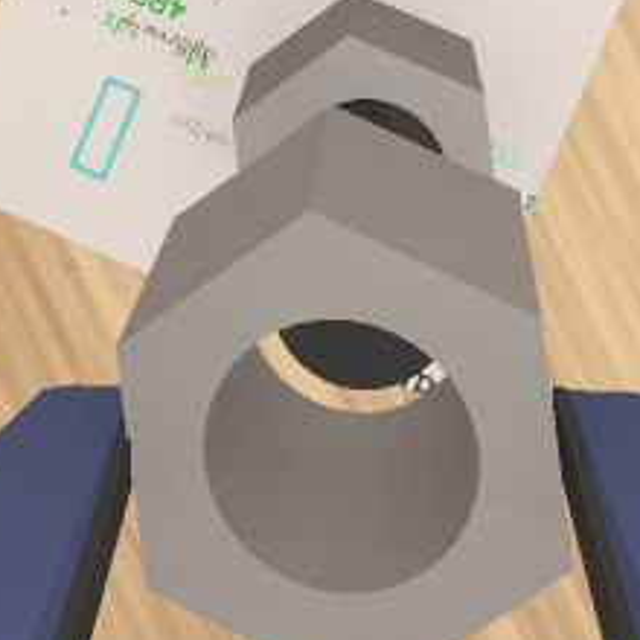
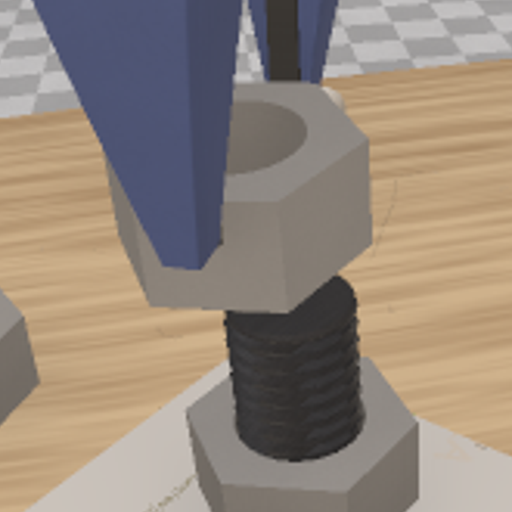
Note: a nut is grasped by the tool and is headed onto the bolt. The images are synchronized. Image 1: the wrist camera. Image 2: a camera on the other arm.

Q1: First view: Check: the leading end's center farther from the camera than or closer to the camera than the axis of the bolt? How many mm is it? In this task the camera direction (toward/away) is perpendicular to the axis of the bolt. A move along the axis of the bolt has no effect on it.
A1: Closer, 6.1 mm
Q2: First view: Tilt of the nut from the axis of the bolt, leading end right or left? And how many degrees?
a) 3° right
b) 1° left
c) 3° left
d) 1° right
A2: a
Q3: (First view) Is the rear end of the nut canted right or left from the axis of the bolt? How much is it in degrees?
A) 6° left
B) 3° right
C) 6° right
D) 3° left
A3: D
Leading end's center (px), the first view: x=356, y=301
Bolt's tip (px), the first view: x=363, y=301
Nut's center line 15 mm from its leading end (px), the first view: x=342, y=434
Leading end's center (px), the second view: x=242, y=241
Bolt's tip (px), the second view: x=289, y=297
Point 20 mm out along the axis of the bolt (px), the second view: x=279, y=175
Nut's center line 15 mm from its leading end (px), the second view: x=231, y=148
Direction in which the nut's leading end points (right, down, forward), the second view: [0.00, 0.85, 0.53]
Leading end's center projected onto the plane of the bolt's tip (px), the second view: x=248, y=294
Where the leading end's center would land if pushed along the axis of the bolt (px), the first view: x=359, y=241
